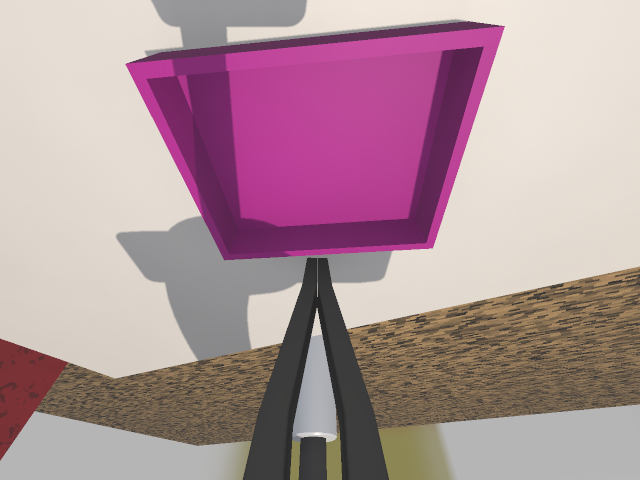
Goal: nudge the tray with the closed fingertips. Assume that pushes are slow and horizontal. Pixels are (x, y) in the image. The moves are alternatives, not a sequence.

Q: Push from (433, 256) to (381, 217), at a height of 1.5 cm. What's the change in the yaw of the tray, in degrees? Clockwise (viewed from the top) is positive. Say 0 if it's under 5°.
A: -15

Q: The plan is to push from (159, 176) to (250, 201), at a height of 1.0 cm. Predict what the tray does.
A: It slides, and turns counterclockwise by about 10° (seen from above).

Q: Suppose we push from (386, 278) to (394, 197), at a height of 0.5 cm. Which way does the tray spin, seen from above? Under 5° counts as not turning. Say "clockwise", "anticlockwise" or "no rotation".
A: anticlockwise

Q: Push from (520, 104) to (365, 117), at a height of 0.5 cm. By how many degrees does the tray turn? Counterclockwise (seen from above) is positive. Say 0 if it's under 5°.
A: 6

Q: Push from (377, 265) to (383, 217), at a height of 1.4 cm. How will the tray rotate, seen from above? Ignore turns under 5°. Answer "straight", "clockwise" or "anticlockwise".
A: anticlockwise
